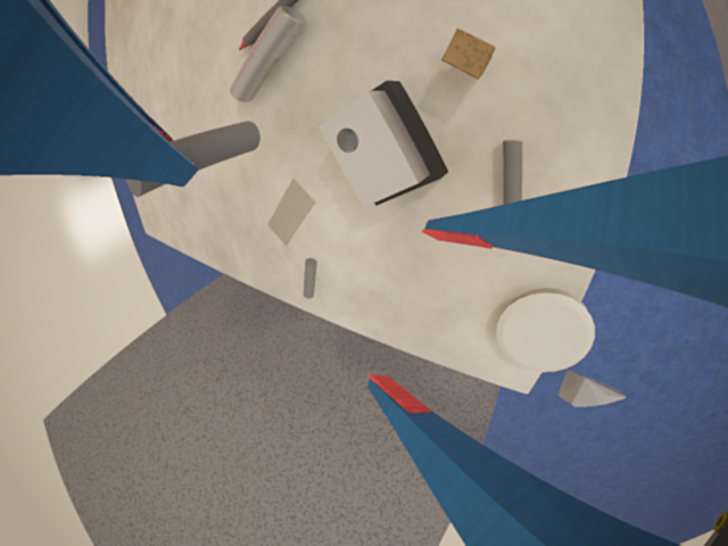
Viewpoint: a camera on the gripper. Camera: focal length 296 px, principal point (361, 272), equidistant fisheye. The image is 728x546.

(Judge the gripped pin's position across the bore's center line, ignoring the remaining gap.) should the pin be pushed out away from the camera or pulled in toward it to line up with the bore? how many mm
pushed out away from the camera, 11.2 mm

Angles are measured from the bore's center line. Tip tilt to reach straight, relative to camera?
4° toward the camera.

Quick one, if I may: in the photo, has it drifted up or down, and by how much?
Up, 16.7 mm

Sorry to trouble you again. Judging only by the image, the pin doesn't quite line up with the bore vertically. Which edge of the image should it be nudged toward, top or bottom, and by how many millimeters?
Bottom, 16.7 mm

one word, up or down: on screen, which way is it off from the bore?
up
